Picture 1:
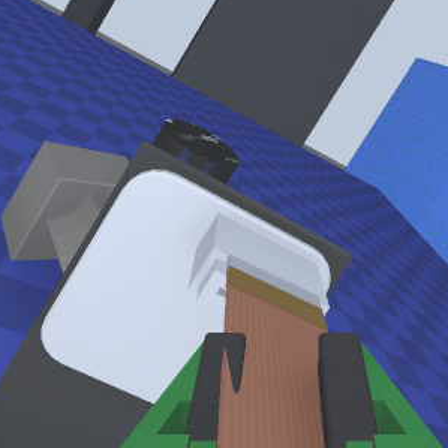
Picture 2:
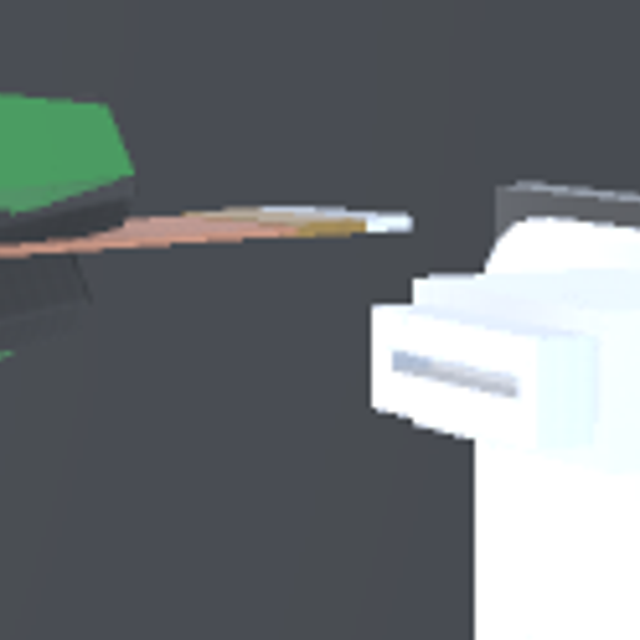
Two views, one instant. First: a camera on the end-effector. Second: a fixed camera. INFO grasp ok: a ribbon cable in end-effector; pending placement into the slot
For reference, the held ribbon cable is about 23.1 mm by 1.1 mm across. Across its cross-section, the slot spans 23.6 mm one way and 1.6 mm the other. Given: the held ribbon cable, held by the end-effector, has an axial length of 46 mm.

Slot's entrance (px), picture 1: [260, 312]
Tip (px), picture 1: [273, 277]
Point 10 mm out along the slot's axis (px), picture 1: [262, 344]
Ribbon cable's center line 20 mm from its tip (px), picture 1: [282, 350]
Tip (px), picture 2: [348, 216]
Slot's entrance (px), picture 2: [449, 375]
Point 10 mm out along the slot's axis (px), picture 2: [337, 382]
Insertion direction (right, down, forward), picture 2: [0.96, -0.07, 0.28]
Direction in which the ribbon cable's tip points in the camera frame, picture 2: [0.95, -0.09, 0.29]
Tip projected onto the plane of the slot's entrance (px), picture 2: [423, 213]
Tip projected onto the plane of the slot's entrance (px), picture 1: [272, 260]
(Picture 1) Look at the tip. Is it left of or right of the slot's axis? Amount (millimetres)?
3.7 mm right
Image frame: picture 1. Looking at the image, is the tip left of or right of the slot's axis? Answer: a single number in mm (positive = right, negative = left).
3.7
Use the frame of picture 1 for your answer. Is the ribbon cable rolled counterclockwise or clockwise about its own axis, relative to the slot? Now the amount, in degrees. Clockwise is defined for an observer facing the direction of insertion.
1° counterclockwise
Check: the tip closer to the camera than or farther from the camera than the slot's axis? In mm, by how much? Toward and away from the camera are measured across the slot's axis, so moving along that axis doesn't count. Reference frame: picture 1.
13.4 mm closer
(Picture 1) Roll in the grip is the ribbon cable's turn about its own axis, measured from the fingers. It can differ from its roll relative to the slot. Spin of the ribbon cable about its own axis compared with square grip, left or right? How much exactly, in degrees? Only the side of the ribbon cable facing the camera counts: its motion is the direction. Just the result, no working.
31° right
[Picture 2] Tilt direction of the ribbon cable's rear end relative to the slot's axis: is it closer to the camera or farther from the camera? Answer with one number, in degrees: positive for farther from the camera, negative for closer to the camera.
-1
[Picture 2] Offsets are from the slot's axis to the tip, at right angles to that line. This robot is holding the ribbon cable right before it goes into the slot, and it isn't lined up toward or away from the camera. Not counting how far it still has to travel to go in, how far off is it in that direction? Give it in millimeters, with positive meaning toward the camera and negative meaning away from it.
-3.4 mm
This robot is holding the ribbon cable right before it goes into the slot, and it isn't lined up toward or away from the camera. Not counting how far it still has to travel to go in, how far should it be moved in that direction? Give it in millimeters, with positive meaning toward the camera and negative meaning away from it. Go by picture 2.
+3.4 mm
